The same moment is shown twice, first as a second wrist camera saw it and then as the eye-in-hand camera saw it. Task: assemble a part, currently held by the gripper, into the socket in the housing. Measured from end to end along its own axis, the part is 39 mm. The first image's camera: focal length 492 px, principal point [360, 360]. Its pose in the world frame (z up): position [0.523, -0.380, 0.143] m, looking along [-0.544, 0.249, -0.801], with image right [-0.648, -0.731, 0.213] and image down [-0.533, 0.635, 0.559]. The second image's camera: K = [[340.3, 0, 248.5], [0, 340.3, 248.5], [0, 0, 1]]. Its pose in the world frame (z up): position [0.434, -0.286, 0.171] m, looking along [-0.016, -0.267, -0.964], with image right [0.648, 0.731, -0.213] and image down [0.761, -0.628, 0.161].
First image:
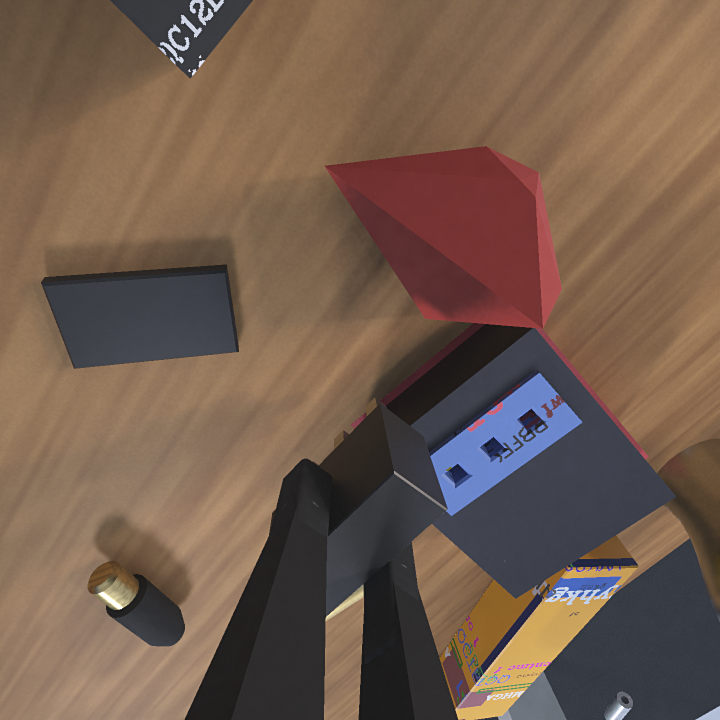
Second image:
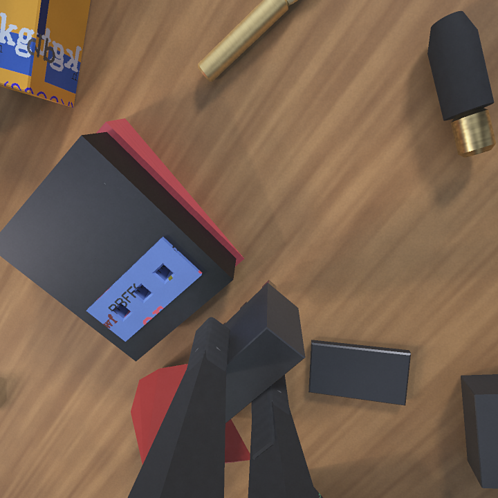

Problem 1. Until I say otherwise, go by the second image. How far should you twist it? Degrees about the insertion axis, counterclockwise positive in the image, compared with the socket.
-6
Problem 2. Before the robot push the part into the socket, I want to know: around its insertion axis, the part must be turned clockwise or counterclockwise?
Clockwise
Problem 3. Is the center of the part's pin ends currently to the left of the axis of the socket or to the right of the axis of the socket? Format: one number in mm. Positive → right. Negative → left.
38.1
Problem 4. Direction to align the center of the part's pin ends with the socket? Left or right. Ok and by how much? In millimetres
Left, 38.1 mm
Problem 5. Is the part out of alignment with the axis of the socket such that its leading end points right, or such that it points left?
Right
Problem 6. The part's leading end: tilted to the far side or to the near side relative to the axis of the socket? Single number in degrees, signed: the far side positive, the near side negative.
0
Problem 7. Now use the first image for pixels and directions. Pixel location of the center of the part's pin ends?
[343, 438]
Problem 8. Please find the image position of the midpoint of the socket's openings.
[492, 448]
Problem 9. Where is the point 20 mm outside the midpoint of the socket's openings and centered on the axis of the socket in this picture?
[516, 498]
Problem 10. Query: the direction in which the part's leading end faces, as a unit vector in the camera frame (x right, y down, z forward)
[-0.06, -0.40, 0.92]
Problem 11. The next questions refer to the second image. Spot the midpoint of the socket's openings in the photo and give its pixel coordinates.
[142, 293]
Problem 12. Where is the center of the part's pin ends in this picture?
[247, 307]
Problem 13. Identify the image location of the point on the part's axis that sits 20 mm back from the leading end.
[242, 340]
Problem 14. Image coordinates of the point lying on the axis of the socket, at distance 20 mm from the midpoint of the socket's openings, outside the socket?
[122, 324]
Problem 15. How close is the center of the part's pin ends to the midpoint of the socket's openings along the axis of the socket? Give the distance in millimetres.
1.5 mm
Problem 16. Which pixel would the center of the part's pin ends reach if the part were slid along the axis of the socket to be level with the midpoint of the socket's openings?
[247, 305]
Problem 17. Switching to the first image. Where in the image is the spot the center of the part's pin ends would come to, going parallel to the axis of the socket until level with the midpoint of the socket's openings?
[344, 435]
